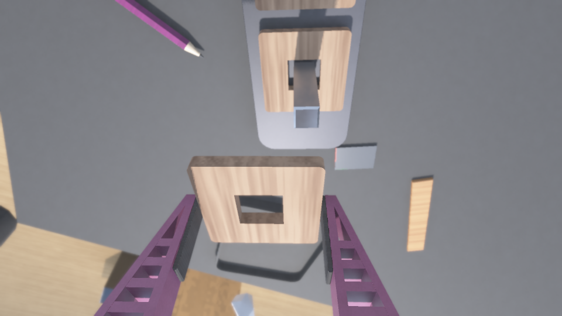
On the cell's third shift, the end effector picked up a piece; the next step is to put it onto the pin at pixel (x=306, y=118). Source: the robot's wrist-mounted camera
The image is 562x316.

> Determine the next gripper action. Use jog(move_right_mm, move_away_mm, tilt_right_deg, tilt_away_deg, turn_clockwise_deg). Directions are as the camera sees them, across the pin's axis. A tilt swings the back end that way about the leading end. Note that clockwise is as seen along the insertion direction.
jog(18.7, -19.7, 0, 0, -1)
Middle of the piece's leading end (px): (261, 198)
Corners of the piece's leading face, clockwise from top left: (189, 155), (324, 155), (316, 232), (214, 231)
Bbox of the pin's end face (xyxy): [295, 109, 317, 127]
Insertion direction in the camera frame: [0.03, -0.66, 0.75]
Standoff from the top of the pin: 0.033 m
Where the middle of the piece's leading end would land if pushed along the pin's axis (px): (267, 149)
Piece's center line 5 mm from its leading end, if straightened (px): (260, 208)
